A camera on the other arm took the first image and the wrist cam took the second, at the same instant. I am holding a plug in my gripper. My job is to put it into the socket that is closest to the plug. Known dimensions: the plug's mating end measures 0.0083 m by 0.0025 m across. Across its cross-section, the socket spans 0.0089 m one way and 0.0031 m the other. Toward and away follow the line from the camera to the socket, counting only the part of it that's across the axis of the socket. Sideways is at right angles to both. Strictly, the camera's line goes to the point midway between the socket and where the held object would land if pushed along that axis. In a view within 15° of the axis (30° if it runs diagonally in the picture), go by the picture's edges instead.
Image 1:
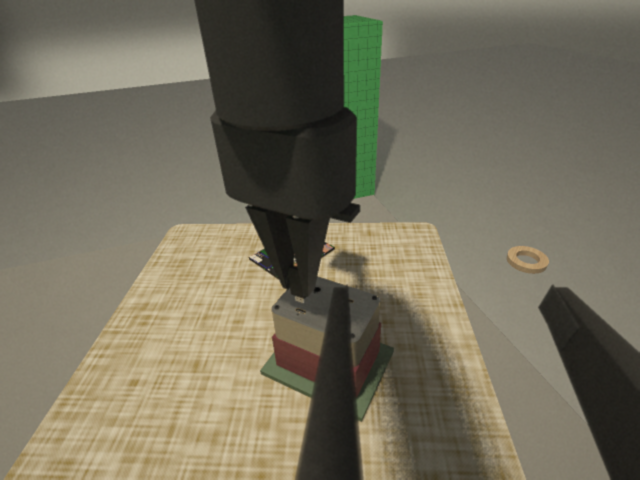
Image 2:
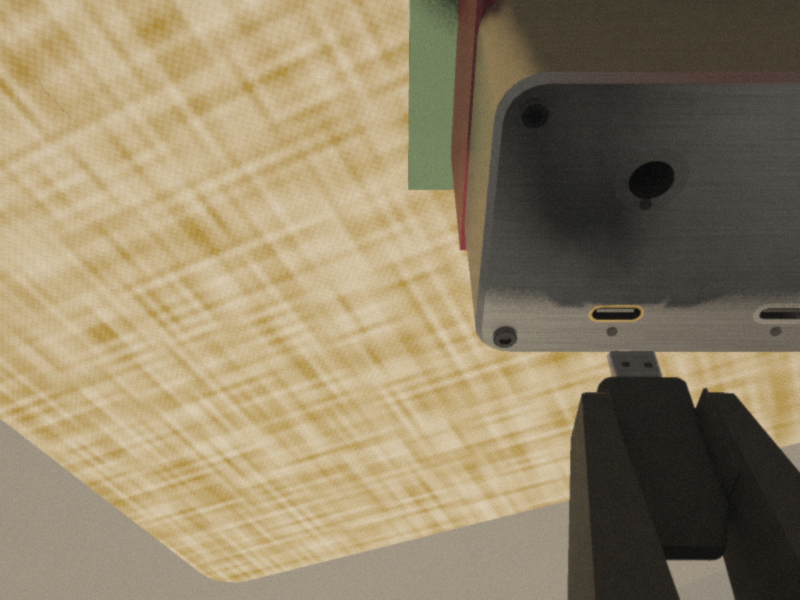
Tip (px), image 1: [300, 300]
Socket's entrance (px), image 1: [300, 310]
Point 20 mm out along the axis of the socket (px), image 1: [298, 293]
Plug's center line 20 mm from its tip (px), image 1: [297, 282]
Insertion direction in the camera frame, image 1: [0.04, 0.81, 0.58]
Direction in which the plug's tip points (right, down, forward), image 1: [0.07, 0.80, 0.60]
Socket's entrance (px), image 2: [616, 313]
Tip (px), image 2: [631, 354]
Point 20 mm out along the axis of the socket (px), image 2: [643, 398]
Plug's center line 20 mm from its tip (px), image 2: [659, 454]
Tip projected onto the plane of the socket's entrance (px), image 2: [617, 310]
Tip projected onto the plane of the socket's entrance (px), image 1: [301, 310]
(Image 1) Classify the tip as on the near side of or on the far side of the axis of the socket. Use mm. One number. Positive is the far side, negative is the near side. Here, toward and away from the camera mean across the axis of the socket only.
0.5
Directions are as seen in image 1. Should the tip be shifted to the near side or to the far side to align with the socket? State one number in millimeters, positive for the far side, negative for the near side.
-0.5
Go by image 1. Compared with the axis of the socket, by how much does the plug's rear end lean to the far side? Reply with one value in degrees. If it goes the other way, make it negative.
-1
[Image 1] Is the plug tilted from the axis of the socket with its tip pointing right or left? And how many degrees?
2 degrees right
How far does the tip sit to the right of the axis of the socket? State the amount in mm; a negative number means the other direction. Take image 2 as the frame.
0.3
